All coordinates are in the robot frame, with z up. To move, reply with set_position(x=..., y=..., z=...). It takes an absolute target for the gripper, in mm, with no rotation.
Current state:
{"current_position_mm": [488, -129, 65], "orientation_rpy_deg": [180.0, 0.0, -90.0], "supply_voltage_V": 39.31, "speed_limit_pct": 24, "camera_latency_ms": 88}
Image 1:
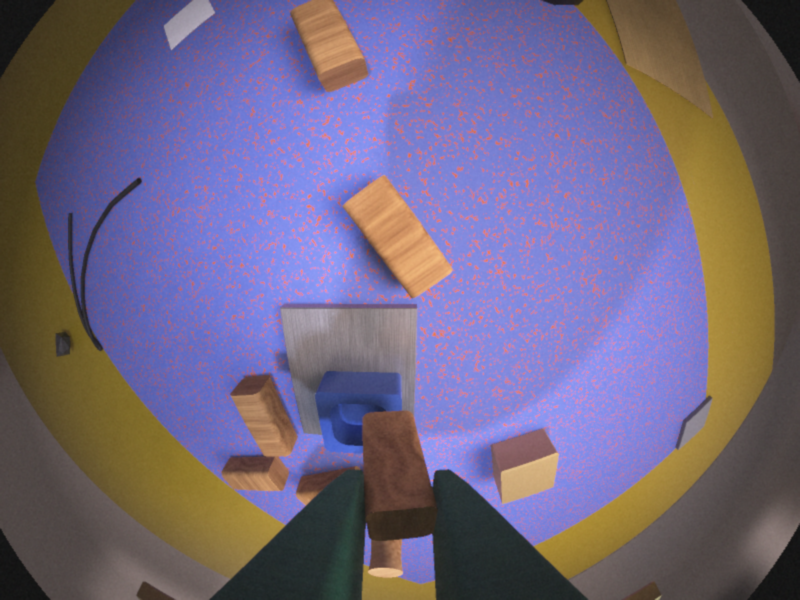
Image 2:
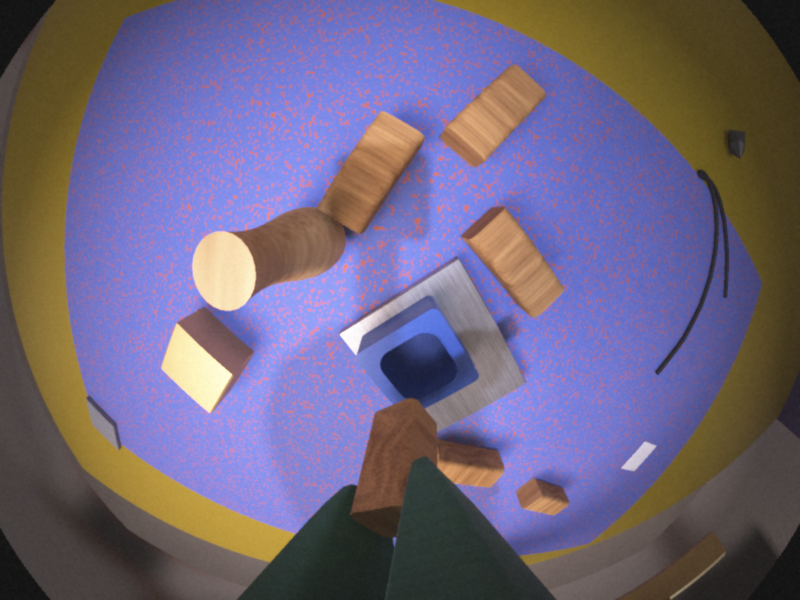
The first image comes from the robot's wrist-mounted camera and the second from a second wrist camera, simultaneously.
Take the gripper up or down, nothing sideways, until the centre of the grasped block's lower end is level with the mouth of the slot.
set_position(x=488, y=-129, z=52)

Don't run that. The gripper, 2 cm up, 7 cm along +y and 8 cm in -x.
set_position(x=408, y=-59, z=85)
